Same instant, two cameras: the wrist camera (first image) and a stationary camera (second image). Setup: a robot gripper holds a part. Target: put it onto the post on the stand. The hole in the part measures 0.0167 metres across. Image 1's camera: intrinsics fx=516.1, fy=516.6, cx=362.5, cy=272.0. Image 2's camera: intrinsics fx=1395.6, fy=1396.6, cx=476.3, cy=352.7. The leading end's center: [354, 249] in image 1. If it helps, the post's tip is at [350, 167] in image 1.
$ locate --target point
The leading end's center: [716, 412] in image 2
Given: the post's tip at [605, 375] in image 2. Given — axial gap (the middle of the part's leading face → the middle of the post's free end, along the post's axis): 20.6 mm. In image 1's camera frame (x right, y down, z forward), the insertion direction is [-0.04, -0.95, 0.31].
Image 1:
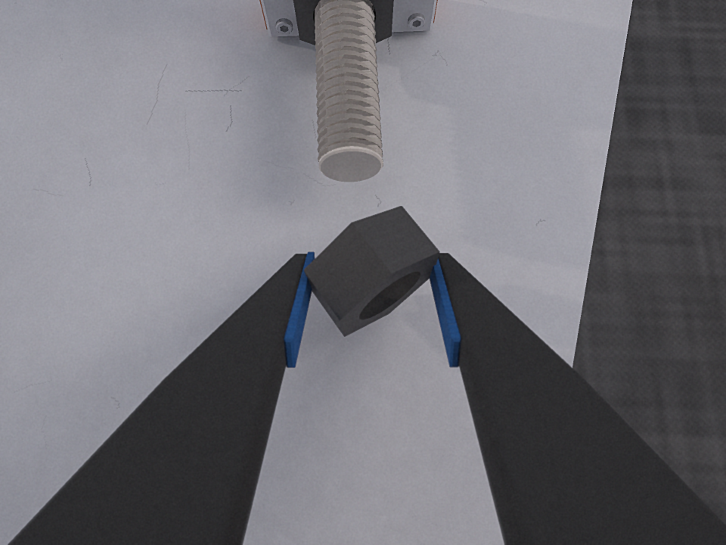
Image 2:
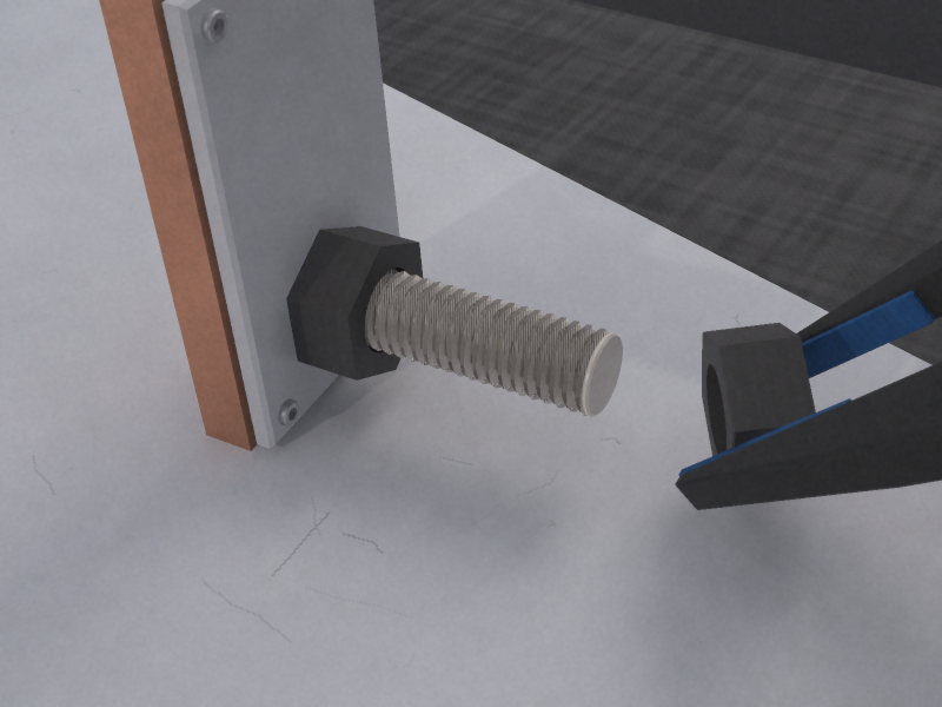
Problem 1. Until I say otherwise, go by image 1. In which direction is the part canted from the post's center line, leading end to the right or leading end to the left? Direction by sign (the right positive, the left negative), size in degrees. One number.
-33
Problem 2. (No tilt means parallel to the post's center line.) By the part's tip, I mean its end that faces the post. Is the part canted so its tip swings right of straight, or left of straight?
Left
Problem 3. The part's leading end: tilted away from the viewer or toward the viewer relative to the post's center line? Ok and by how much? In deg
away, 3°
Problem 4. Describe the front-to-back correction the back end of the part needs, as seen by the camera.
Leaning away from the camera
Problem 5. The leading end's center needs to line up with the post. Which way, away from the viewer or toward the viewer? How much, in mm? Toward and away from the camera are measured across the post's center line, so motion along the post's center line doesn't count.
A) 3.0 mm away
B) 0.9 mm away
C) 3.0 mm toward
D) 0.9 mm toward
D
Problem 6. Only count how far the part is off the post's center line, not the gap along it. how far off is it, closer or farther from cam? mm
farther, 0.9 mm
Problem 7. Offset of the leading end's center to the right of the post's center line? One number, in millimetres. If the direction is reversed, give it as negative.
0.1
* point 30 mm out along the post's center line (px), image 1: [356, 288]
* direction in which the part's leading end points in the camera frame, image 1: [-0.58, -0.76, 0.30]
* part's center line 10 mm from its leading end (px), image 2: [774, 405]
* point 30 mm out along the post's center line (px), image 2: [769, 424]
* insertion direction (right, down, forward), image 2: [-0.88, -0.27, 0.40]
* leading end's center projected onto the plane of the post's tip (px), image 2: [606, 379]
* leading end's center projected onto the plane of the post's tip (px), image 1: [351, 169]
